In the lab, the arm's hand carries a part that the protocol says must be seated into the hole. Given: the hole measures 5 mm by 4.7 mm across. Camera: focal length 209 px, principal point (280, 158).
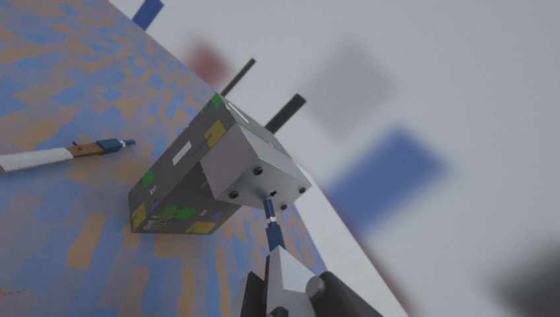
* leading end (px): (267, 201)
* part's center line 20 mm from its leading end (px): (275, 238)
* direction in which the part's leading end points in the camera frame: [-0.23, -0.72, 0.65]
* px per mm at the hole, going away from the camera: 0.9
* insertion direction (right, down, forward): [-0.49, -0.66, 0.57]
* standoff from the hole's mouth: 0.7 mm
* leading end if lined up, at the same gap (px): (273, 194)
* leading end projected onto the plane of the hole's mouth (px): (266, 199)
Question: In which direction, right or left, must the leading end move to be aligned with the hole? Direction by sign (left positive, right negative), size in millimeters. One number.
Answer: -4.3
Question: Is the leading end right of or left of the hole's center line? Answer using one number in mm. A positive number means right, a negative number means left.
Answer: -4.3
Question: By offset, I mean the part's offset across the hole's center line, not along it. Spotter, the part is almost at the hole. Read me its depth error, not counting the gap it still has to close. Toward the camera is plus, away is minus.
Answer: -1.9 mm
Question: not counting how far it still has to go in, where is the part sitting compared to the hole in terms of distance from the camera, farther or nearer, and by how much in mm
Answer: farther, 1.9 mm
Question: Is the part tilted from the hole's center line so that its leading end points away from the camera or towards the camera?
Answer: away
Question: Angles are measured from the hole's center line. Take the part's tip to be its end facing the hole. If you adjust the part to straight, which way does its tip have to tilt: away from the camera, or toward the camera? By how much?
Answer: Toward the camera, 5.3 degrees
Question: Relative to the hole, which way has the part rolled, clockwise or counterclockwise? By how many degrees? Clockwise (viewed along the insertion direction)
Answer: Hard to tell from this view: somewhere between 43.0° clockwise and 10.0° counterclockwise. A closer look or another angle would help.
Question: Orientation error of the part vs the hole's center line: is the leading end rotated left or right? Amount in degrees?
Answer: right, 15.1°
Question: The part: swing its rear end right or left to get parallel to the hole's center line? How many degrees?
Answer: right, 15.1°
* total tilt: 15.9°
